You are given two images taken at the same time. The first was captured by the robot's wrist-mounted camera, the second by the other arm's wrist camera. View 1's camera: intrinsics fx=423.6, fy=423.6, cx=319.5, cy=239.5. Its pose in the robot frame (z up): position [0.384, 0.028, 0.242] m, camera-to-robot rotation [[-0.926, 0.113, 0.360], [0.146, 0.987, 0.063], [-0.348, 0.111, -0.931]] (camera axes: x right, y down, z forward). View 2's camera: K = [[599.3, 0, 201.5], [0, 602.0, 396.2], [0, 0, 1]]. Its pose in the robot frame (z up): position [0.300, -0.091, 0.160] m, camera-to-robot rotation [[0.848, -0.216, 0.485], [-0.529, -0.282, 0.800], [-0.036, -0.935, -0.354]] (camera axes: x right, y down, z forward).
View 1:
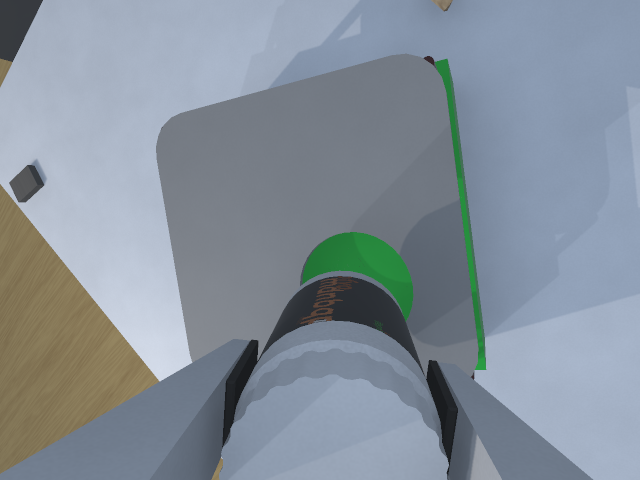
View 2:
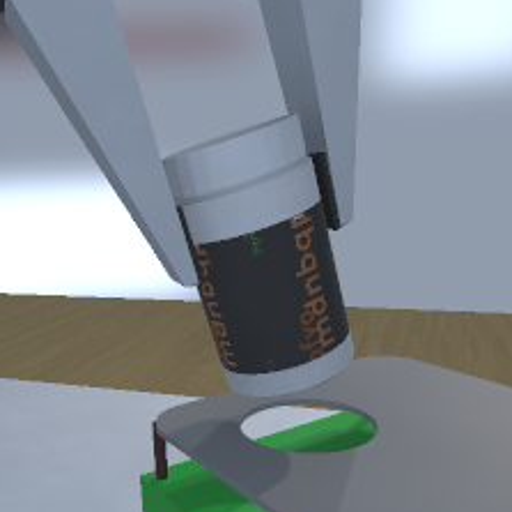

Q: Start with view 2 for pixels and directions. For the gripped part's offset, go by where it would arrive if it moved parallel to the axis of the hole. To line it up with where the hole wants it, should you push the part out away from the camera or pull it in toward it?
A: Pull in
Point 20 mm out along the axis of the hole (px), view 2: x=308, y=371

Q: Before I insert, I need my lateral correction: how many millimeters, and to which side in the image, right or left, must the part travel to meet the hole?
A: 6.6 mm, right

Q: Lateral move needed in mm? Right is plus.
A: 6.6 mm
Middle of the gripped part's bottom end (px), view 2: x=290, y=368
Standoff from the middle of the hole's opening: 17.9 mm
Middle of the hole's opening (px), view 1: x=353, y=290
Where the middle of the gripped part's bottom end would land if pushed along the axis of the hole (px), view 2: x=289, y=413
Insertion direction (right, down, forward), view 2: [0.04, 0.93, 0.35]
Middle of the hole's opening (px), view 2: x=307, y=423
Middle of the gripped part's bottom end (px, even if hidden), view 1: x=342, y=329
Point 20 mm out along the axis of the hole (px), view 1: x=339, y=302
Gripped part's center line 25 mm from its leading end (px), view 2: x=273, y=306
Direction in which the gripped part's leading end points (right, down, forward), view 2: [0.30, 0.86, 0.41]

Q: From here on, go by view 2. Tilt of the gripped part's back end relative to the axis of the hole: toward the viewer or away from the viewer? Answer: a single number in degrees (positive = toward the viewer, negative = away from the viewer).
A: 7

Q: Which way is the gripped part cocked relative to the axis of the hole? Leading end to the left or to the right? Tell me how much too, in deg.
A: 15° right

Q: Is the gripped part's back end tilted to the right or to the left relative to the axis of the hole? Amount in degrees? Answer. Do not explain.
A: 15° left
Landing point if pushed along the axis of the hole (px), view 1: x=355, y=316
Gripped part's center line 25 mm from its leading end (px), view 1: x=340, y=356
